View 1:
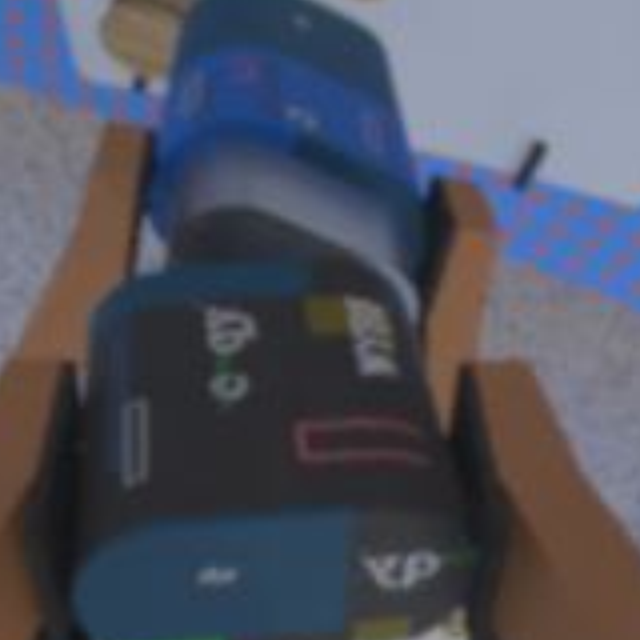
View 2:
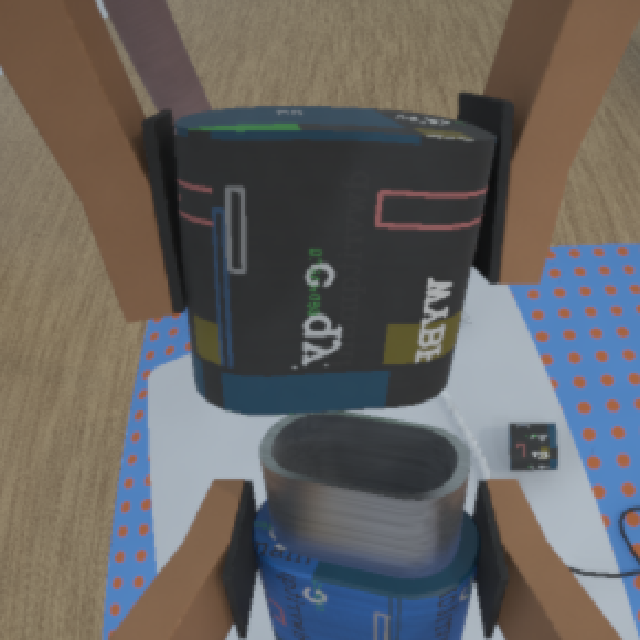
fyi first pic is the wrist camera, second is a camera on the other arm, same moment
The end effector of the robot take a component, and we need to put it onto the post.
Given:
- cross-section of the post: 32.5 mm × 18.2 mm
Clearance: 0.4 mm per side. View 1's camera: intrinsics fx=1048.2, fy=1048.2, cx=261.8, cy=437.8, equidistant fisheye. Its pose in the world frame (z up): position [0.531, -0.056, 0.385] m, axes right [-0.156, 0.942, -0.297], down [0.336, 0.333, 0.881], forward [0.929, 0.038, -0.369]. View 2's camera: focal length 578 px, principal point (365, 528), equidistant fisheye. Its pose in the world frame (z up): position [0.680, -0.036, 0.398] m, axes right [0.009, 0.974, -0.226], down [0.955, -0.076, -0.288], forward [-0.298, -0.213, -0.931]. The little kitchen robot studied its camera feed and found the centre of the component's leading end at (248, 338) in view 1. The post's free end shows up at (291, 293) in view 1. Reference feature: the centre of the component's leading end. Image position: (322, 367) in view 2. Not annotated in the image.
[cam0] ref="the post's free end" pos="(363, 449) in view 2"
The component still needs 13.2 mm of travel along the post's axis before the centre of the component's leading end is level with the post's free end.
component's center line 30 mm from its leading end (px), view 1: (273, 553)
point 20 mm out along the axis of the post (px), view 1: (294, 400)
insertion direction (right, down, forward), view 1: [0.01, -0.68, 0.73]
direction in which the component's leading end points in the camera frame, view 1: [-0.08, -0.72, 0.69]
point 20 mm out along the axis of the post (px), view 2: (361, 330)
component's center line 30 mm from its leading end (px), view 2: (335, 155)
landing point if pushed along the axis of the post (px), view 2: (327, 441)
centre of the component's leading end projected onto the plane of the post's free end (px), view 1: (250, 272)
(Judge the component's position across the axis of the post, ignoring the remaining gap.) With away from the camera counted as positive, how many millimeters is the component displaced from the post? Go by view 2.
2.4 mm
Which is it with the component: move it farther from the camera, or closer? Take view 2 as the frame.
Move it closer to the camera, 2.4 mm.
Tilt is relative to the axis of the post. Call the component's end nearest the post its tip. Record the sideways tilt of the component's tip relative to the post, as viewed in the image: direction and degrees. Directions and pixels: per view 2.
Left, 5°
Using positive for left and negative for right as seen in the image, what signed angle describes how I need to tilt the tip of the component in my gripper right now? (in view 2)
-5°
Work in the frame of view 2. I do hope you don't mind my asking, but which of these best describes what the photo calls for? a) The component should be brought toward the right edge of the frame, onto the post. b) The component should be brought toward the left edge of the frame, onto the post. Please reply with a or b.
a
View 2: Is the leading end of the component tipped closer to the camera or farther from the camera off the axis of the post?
farther
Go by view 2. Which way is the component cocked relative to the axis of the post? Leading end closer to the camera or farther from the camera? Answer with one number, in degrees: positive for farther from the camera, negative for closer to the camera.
2
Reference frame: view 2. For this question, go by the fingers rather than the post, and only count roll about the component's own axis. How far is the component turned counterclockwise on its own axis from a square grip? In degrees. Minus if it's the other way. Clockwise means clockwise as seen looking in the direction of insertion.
1
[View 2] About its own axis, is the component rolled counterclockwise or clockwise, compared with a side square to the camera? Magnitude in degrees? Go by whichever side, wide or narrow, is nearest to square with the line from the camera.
counterclockwise, 10 deg
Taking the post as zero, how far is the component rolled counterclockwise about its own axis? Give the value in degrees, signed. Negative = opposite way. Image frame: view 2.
29
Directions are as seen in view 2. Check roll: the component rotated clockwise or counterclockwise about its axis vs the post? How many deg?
counterclockwise, 29 deg
